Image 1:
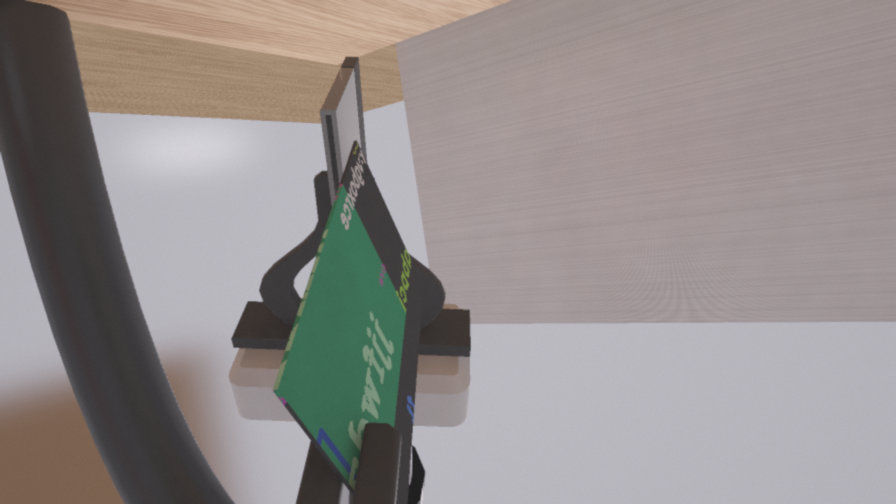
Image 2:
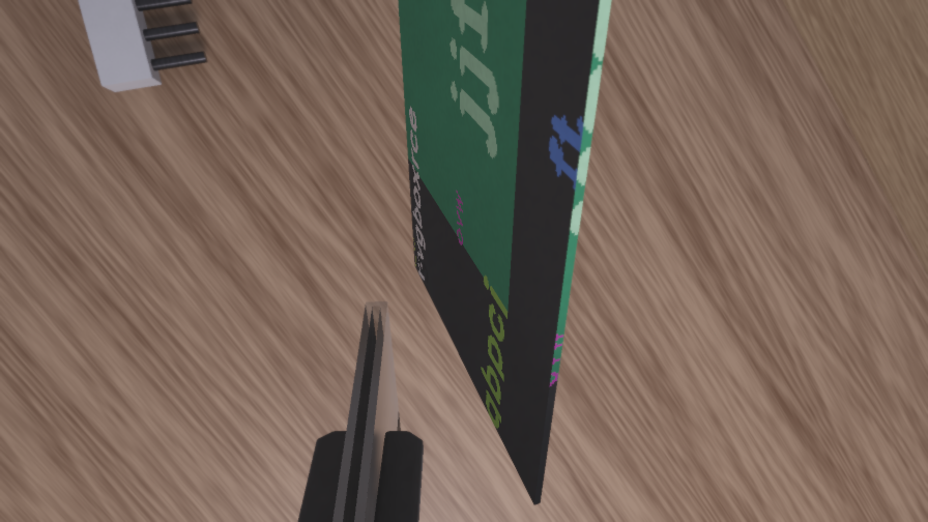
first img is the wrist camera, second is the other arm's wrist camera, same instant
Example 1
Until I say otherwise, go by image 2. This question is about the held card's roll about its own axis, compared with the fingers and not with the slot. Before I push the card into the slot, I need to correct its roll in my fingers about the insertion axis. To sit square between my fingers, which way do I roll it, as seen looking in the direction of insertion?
Clockwise

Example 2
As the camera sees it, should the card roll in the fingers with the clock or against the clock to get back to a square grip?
with the clock

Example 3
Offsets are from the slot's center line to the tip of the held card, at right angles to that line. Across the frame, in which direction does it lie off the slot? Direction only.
right

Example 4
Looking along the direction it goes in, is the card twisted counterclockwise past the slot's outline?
Yes.

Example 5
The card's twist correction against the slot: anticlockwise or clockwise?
The twist correction is clockwise.
